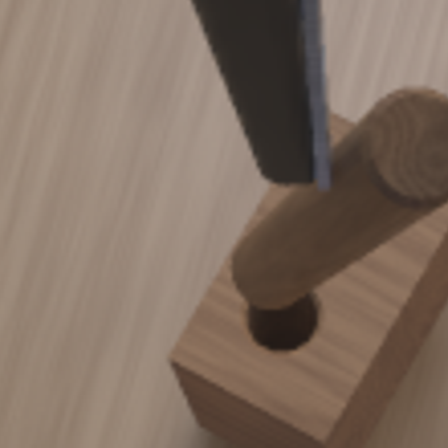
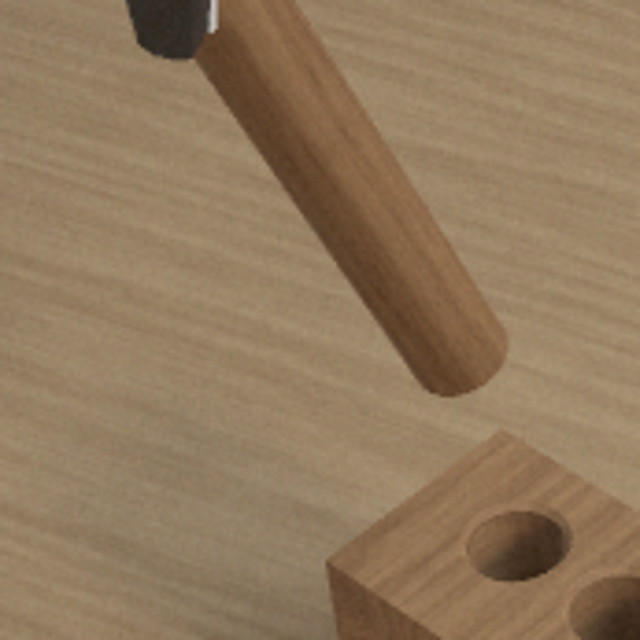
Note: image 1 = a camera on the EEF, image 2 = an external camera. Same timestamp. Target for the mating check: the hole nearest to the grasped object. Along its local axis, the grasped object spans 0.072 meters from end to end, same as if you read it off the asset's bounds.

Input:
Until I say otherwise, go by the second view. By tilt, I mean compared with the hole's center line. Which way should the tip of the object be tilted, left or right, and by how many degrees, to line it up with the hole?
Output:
Left, 17 degrees

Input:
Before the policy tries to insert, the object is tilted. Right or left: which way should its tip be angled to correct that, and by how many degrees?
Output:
Left, 17 degrees

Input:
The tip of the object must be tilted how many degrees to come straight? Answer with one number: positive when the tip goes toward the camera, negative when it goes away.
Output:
+10°

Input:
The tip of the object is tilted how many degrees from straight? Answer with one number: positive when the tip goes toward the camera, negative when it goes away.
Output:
-10°

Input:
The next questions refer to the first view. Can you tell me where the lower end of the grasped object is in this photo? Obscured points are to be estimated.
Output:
(269, 270)

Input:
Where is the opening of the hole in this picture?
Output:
(281, 316)

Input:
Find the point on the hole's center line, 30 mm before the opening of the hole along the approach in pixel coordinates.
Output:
(265, 235)

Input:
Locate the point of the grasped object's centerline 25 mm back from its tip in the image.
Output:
(308, 238)

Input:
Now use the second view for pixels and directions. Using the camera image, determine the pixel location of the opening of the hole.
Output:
(515, 541)

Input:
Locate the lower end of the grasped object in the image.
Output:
(464, 359)

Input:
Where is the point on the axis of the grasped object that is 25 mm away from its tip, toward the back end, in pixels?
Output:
(369, 217)

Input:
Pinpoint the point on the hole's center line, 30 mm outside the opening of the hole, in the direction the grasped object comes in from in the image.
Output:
(494, 337)

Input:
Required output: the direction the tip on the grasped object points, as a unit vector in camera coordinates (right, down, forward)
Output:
[0.23, 0.60, 0.77]

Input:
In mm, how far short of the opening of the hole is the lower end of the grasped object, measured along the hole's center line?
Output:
26.6 mm

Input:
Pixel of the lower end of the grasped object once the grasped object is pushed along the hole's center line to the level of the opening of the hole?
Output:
(484, 538)

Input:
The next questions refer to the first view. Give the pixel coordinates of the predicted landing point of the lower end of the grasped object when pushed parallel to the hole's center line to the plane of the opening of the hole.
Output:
(283, 338)

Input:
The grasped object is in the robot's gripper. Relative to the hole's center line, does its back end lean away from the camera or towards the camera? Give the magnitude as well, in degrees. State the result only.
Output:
16 deg towards

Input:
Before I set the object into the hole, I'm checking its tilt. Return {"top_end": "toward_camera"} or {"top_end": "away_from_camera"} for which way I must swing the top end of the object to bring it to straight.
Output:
{"top_end": "away_from_camera"}
